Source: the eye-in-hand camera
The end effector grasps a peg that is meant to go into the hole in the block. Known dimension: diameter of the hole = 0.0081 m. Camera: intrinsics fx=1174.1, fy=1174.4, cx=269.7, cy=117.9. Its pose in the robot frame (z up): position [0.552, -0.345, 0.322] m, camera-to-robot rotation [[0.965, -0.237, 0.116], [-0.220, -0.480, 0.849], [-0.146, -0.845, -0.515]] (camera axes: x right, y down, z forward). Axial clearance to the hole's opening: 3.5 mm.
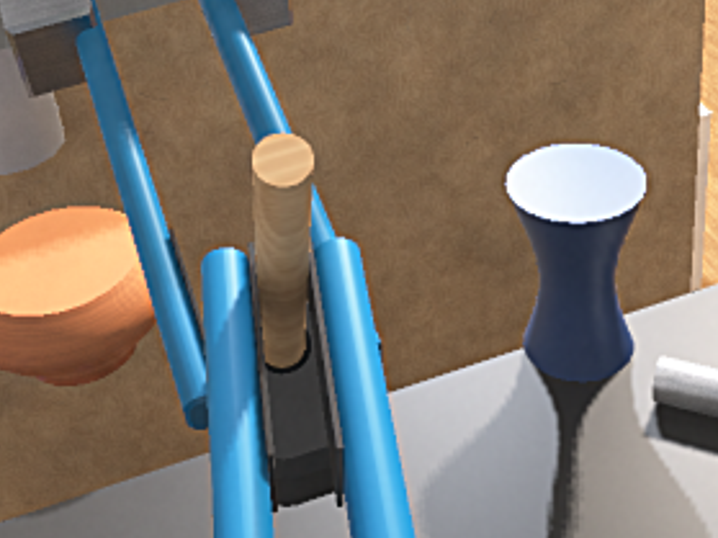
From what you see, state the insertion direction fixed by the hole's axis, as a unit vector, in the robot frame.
[0.00, 0.46, -0.89]

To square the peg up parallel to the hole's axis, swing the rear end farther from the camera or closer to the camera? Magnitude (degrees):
0 degrees

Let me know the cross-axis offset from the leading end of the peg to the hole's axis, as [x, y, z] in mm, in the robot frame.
[0.3, 1.3, 0.6]

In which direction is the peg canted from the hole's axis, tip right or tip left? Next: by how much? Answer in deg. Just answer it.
Left, 1 degree

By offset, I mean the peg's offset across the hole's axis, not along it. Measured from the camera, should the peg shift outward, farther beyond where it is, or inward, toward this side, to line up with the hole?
Outward

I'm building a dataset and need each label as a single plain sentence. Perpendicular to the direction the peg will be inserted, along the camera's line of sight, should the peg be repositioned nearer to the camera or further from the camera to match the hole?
It should be repositioned further from the camera.

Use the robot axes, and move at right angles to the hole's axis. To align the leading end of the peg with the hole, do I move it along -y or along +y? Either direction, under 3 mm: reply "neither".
neither

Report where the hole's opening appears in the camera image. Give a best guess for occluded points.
[281, 345]

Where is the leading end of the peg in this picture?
[281, 345]

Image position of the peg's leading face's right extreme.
[304, 344]

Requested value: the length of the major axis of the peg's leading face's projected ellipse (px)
46 px

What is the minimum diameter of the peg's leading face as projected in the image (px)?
43 px

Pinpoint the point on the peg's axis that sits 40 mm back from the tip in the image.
[282, 199]

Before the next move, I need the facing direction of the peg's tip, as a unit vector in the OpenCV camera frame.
[0.01, 0.54, 0.84]

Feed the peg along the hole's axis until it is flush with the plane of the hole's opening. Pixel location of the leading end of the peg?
[282, 355]

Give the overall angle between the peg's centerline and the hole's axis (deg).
1 degree

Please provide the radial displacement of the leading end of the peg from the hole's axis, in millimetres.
1.4 mm
